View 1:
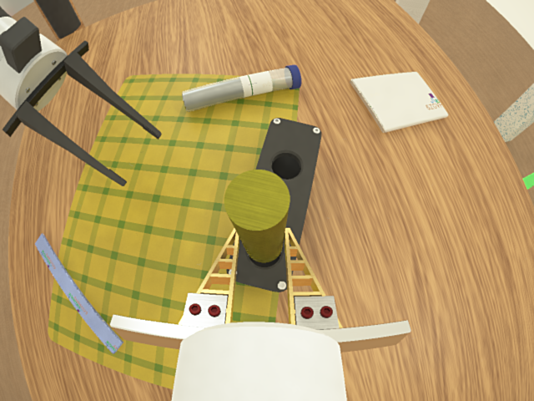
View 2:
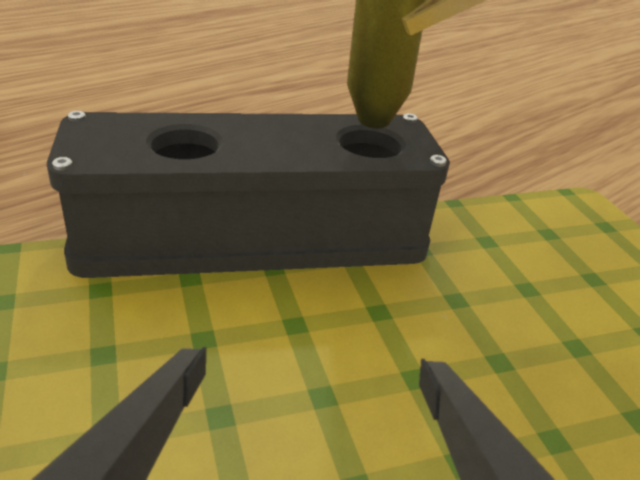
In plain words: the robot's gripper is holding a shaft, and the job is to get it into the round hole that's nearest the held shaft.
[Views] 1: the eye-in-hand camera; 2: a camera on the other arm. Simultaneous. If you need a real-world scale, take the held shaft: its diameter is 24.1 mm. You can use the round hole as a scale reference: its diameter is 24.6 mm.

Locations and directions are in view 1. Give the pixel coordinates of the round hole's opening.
[264, 250]
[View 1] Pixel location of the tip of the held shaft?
[264, 248]
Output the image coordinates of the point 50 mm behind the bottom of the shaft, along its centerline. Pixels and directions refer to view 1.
[261, 228]
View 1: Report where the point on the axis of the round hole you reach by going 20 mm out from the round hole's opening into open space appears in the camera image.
[265, 245]
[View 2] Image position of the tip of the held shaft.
[374, 120]
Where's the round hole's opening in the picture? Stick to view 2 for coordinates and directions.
[370, 140]
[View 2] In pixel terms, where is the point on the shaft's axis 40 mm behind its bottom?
[389, 16]
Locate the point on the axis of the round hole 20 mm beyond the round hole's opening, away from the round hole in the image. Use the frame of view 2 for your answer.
[378, 92]
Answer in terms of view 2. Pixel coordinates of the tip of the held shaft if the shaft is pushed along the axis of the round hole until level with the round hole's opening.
[370, 140]
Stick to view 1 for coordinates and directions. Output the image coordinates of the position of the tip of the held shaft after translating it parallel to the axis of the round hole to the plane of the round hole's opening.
[264, 250]
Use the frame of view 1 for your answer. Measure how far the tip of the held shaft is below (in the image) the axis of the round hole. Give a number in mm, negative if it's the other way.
0.0
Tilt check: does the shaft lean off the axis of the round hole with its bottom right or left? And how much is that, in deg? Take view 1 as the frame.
Right, 2.6 degrees
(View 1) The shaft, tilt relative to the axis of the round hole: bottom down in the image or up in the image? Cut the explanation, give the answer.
Down
